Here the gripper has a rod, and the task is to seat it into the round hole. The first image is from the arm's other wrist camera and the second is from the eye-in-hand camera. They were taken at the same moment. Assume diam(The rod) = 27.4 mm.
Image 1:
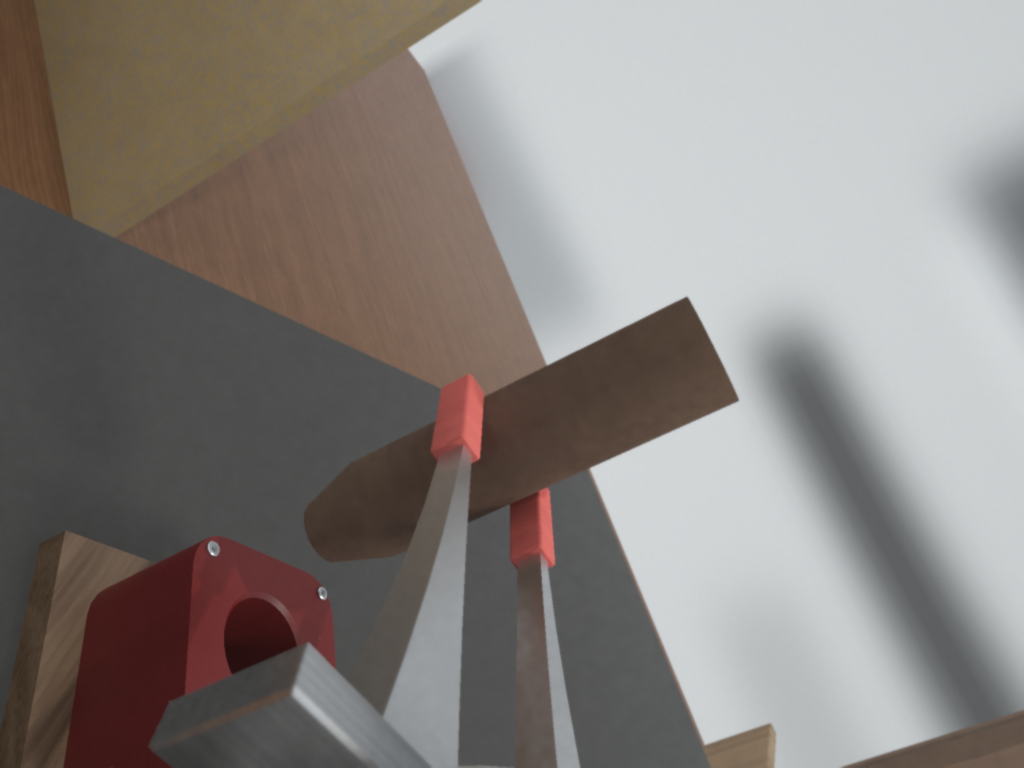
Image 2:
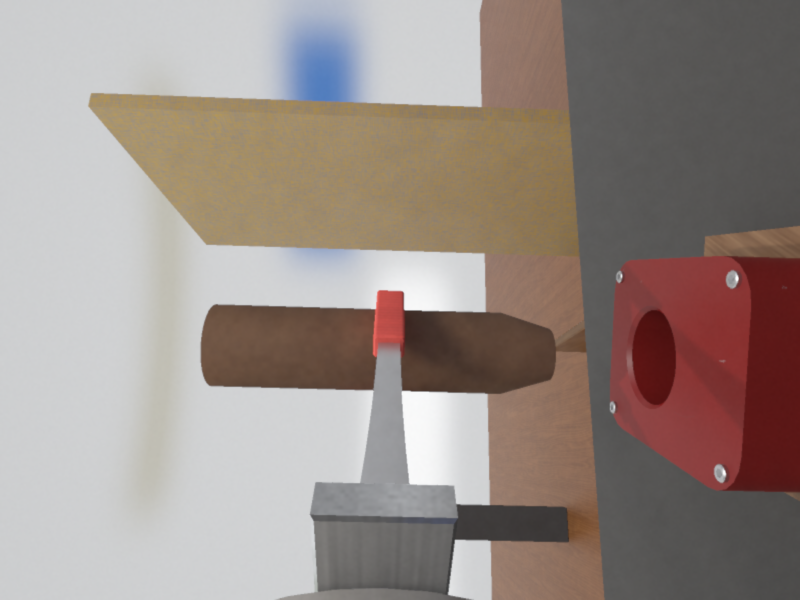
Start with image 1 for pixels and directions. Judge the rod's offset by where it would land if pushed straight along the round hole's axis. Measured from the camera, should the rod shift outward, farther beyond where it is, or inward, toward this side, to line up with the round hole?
Inward
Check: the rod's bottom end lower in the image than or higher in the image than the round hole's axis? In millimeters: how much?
22 mm higher
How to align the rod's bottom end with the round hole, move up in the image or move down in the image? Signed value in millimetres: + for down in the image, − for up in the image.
+22
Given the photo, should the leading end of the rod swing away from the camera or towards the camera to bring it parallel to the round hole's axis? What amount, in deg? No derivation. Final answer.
0.0°
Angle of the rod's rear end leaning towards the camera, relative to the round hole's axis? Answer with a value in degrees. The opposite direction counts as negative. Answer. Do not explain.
0.0
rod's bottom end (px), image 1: (325, 531)
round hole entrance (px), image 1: (266, 647)
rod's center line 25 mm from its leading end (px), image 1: (401, 495)
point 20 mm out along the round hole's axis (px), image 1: (328, 621)
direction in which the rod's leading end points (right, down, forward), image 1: [-0.87, 0.43, 0.23]
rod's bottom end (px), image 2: (548, 354)
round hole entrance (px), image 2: (649, 356)
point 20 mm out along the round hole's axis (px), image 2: (582, 355)
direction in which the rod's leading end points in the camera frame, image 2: [1.00, 0.03, 0.02]
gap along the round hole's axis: 23 mm
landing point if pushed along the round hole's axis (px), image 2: (616, 356)
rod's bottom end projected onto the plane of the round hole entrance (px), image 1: (257, 563)
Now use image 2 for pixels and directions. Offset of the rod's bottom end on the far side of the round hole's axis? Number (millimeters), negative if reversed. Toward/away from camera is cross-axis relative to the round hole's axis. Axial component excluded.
+24
